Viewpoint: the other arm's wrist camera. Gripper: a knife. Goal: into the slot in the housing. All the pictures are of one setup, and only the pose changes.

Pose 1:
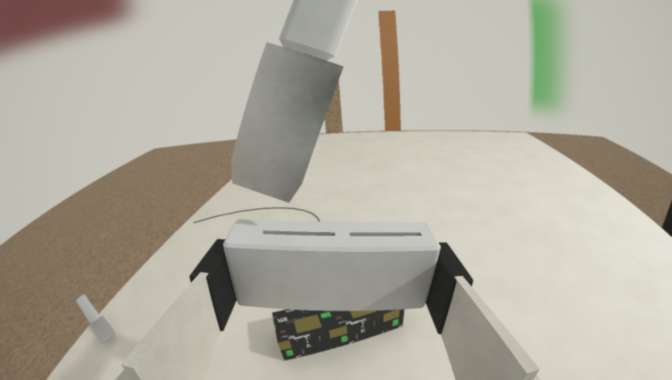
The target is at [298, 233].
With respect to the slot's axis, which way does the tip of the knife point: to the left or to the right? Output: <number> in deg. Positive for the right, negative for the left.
-19.4

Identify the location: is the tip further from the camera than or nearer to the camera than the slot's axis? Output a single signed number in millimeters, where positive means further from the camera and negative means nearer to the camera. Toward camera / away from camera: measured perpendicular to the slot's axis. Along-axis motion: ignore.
4.4

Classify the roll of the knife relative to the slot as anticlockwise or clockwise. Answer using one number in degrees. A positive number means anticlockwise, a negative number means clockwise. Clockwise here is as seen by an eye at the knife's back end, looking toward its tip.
-1.1

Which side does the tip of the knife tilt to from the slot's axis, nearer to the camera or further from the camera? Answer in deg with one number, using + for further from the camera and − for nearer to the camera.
-1.0

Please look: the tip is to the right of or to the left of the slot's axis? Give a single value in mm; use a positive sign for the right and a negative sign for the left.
-11.8
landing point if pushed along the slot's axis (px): [264, 229]

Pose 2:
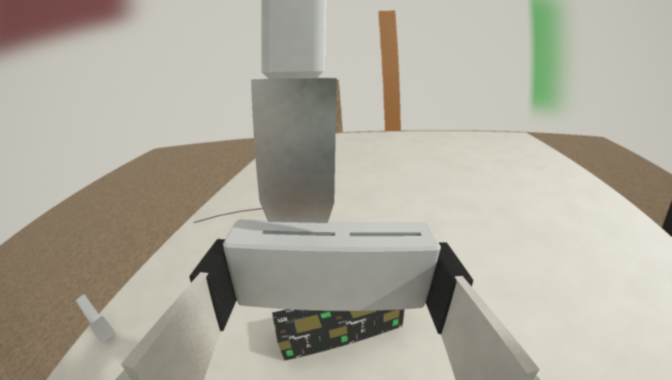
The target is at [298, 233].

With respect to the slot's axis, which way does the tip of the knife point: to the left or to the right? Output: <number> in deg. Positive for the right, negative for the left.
0.0

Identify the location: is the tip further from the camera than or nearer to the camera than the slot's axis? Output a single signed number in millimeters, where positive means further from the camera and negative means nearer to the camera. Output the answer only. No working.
0.0

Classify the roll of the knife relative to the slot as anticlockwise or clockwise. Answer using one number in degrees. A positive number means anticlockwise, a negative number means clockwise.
0.0

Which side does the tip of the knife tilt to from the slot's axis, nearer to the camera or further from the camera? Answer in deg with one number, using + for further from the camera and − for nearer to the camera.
0.0

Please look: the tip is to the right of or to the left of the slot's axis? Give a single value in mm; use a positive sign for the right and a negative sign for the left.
0.0
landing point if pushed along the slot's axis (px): [298, 233]

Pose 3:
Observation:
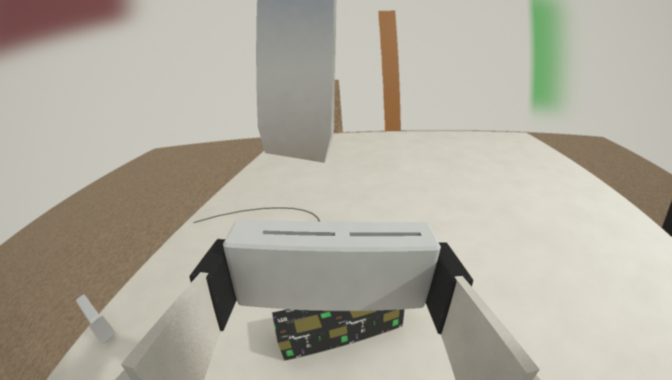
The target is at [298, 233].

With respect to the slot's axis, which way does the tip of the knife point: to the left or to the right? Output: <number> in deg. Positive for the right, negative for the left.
-0.5

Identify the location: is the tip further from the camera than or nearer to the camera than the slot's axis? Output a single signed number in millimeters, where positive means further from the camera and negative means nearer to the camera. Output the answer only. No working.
-6.2

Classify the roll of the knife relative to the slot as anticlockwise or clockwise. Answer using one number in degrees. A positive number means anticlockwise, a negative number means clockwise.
-27.1

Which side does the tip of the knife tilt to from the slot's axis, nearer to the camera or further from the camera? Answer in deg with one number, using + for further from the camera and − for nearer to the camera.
-2.1

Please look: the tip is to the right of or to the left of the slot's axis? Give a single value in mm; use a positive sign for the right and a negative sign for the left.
-0.5
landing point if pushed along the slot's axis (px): [297, 243]

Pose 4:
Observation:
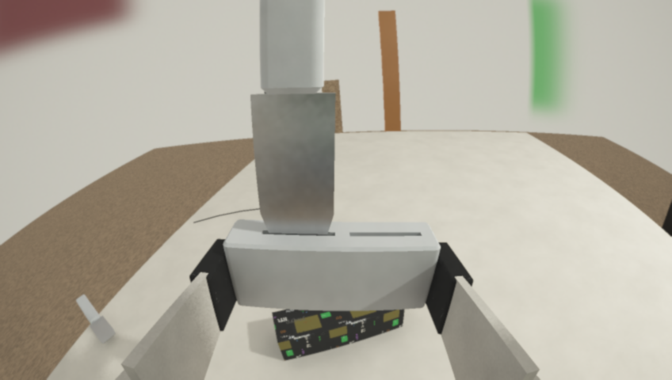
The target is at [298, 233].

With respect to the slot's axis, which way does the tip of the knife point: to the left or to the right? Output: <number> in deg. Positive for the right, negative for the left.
0.3

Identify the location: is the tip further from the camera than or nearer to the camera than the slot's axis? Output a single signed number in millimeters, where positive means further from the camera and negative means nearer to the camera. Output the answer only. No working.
-0.2

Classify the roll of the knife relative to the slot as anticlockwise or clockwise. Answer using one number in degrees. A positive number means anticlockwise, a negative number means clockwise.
0.0

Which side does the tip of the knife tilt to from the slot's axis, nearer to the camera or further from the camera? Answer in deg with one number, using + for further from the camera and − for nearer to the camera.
0.1

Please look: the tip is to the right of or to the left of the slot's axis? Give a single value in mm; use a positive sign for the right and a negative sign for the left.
-0.1
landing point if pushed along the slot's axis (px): [297, 233]

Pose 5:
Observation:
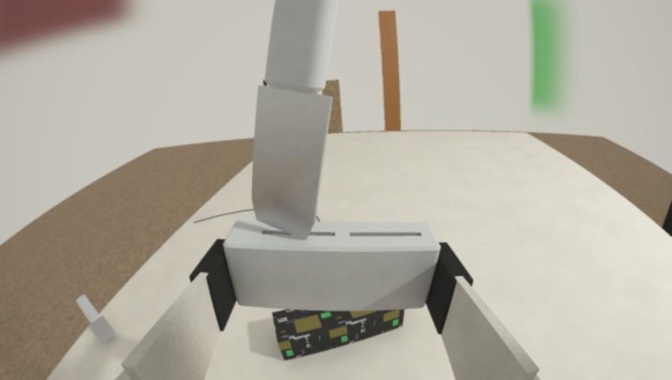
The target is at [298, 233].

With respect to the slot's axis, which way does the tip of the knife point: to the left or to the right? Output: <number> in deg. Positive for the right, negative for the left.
-7.3

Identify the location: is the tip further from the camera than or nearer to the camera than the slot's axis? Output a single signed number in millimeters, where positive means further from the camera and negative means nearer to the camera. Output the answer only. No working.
1.2

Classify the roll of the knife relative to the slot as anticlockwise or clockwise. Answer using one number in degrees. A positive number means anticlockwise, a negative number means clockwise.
-23.6

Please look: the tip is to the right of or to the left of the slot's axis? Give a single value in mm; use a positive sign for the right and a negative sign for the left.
-6.1
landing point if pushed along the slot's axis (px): [280, 232]

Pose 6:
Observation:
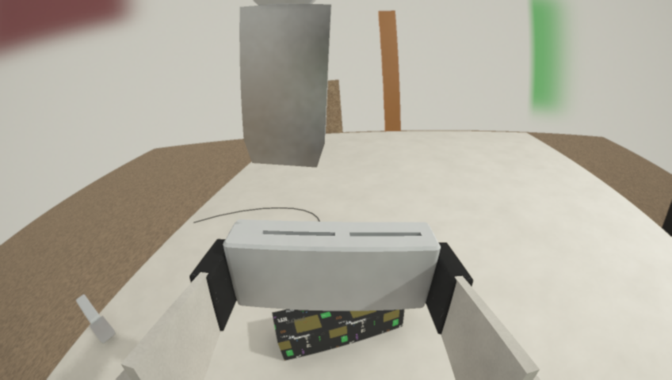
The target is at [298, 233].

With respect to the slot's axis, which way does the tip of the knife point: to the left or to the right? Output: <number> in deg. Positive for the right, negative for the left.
-1.1

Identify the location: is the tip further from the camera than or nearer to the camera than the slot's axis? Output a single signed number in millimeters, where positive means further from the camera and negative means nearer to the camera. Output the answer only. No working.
-0.5

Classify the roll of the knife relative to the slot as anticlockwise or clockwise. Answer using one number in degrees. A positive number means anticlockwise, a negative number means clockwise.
-4.2

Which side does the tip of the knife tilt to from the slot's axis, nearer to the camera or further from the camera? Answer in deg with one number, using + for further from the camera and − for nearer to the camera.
5.4

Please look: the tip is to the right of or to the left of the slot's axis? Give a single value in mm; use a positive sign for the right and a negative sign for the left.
-3.4
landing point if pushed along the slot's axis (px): [288, 234]

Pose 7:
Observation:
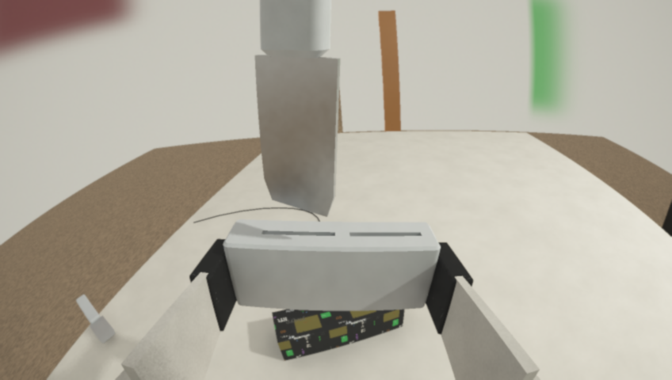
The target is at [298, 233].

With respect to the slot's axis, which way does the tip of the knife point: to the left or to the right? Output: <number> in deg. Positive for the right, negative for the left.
0.4

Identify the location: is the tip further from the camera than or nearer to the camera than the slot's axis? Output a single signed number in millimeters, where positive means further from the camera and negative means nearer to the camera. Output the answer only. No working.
-2.2

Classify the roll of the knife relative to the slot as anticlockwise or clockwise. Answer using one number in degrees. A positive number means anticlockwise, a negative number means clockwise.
-24.2

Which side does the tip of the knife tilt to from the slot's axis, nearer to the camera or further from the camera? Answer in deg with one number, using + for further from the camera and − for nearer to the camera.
8.0

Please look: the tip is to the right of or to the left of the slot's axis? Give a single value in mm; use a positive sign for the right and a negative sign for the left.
0.6
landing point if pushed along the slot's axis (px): [300, 236]
